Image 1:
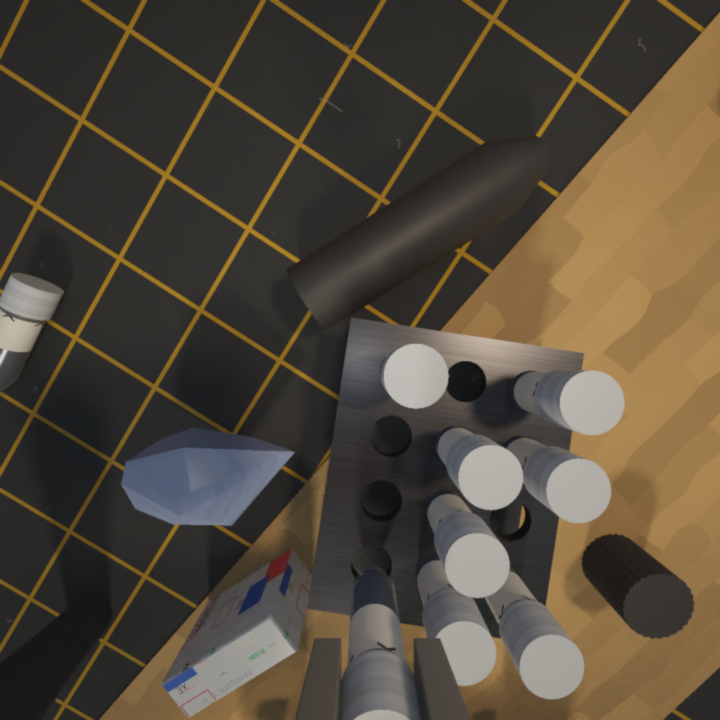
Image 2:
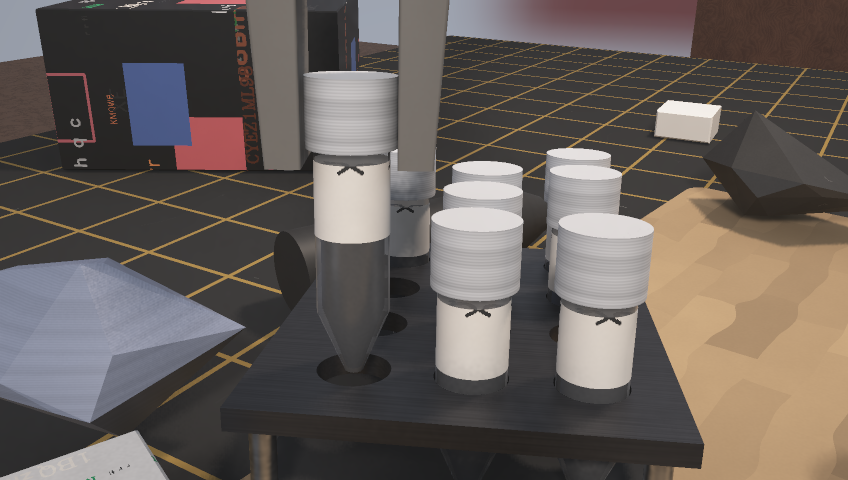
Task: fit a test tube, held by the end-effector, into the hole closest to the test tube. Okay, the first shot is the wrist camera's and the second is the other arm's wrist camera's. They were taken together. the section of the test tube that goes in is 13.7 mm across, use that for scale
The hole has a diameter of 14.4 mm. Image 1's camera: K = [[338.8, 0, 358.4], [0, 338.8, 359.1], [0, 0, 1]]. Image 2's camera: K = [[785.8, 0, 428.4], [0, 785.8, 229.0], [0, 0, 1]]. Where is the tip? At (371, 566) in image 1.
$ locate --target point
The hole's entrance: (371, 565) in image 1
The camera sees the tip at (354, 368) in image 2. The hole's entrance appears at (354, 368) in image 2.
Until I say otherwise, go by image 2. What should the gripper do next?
It's lined up and straight, so push it straight in.

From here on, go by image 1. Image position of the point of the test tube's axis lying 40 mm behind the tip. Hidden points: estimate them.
(377, 673)

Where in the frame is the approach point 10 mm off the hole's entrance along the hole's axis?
(372, 584)

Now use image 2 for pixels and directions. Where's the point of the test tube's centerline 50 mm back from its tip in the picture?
(351, 108)

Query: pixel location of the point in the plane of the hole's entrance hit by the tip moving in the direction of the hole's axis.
(354, 369)

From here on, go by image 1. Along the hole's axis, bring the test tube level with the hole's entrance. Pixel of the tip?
(371, 566)
